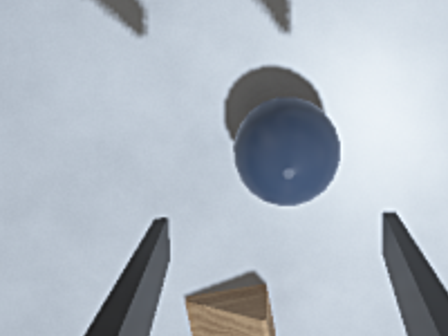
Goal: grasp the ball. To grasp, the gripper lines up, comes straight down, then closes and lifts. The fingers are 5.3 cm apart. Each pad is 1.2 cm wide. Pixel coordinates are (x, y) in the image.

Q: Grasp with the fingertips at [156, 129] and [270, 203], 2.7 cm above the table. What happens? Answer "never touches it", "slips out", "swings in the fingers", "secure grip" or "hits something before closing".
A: hits something before closing
